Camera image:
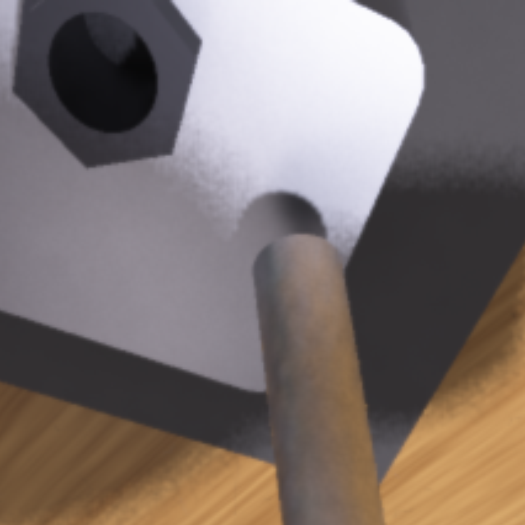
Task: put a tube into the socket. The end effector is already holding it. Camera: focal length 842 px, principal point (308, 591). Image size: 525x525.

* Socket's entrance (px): (103, 75)
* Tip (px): (297, 268)
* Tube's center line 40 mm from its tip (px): (329, 499)
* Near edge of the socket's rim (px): (109, 14)
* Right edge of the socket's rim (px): (157, 92)
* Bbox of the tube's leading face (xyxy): [252, 234, 341, 299]
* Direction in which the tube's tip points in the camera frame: [-0.11, -0.92, 0.37]
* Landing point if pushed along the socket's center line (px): (297, 254)
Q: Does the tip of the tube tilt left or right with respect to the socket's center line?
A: Left
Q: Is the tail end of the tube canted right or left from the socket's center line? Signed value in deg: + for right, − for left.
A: 12
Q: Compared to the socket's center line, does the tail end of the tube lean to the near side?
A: No
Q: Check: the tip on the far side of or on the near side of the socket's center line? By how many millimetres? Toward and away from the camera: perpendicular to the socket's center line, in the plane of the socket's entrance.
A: Far side, 16.8 mm
